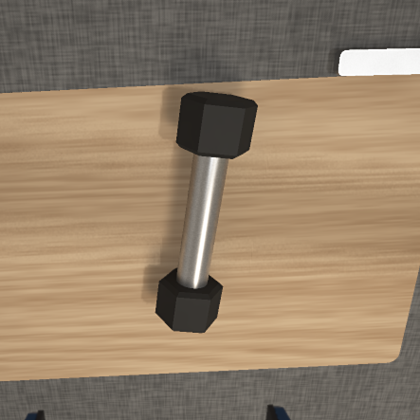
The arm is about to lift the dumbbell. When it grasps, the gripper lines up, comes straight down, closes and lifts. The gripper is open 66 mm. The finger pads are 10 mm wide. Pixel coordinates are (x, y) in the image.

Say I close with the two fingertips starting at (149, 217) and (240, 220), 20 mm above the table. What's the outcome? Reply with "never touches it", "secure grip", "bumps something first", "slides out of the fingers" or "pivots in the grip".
secure grip
